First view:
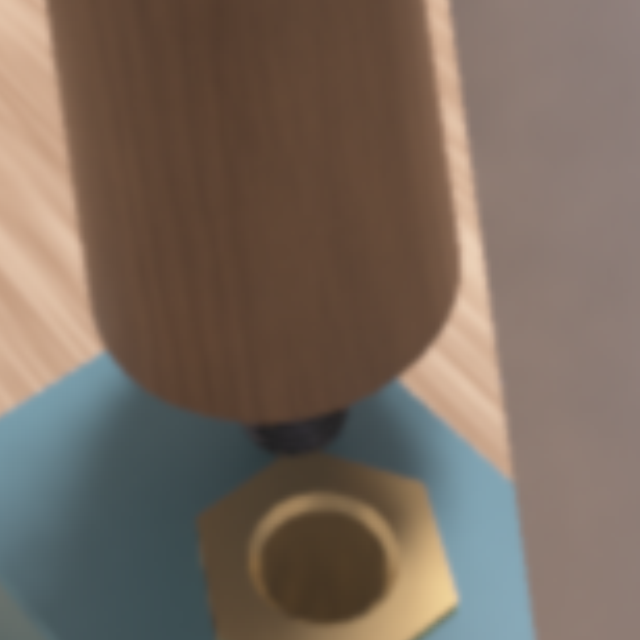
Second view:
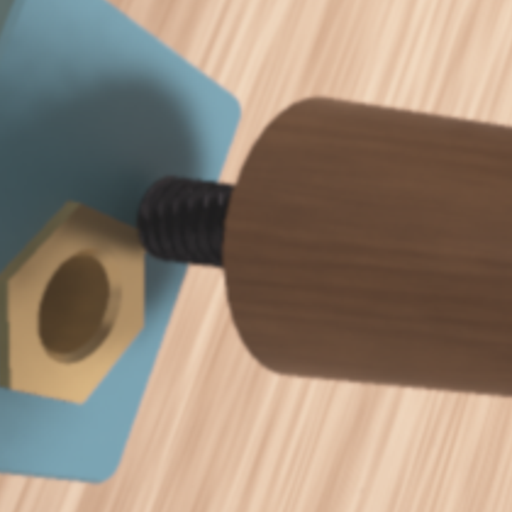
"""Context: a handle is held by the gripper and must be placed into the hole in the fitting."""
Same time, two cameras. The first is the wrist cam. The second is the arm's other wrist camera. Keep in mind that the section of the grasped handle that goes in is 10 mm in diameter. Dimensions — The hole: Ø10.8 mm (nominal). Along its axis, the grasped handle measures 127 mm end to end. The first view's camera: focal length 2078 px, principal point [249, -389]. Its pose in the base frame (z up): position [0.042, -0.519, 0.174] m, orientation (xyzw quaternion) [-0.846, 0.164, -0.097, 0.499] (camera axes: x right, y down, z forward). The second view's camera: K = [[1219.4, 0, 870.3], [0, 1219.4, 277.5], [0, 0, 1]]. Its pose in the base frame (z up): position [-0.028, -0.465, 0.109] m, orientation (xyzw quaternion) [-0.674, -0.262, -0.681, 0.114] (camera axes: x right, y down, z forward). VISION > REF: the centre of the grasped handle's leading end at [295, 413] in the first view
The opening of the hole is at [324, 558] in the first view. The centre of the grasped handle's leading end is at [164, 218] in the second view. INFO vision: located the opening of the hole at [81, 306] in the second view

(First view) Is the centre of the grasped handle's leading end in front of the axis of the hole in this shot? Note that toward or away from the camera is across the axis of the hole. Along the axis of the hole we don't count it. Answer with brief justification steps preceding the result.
The first view: leading end at [295, 413], hole at [324, 558]
The second view: leading end at [164, 218], hole at [81, 306]
Let g be the gap along the axis, d the offset away from the first view's camera, and s the offset to the right in the first view
s ≈ -2.8 mm
In the first view it looks 11.6 mm out along the axis: 0.59 g + 0.8 d + 0.01 s = 11.6
In the second view it looks 5.1 mm out along the axis: 0.82 g + 0.41 d + 0.39 s = 5.1
Solving: g = 0.4 mm, d = 14.2 mm
Answer: no
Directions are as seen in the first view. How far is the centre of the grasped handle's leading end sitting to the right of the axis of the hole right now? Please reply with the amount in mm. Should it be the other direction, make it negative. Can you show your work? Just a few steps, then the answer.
Leading end at [295, 413], hole at [324, 558]
Gap along the axis ≈ 0.6 mm
Pushed straight in, it lands at [294, 418]
Its miss has a component of 32.2 px to the left
Scale that way ≈ 11.68 px/mm
Offset = 32.2 / 11.68 = 2.8 mm
Answer: -2.8
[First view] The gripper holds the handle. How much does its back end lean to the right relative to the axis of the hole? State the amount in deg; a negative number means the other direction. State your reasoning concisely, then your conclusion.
Leading end at [295, 413]
30 mm back along its center line: [259, 165]
If it were straight, that would be at [298, 162]
The difference has a component of 38.9 px to the left
At about 12.27 px/mm, that's 38.9 / 12.27 = 3.2 mm
Its back end leans asin(3.2 / 30) = 6° that way, so its leading end points to the right
Answer: -6
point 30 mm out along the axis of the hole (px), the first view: [331, 301]
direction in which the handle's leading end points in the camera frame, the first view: [0.11, 0.87, 0.49]
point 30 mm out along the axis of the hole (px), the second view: [352, 364]
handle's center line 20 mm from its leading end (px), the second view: [328, 239]
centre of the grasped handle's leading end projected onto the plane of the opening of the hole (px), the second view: [159, 217]
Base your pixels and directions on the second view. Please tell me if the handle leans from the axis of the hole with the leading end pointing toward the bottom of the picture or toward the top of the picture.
down
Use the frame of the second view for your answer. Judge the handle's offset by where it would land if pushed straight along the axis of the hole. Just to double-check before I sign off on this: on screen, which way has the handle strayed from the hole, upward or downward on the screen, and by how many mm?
Upward, 11.3 mm
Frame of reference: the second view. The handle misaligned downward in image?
No
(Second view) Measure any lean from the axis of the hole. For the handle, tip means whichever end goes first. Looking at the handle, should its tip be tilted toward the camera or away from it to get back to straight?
toward
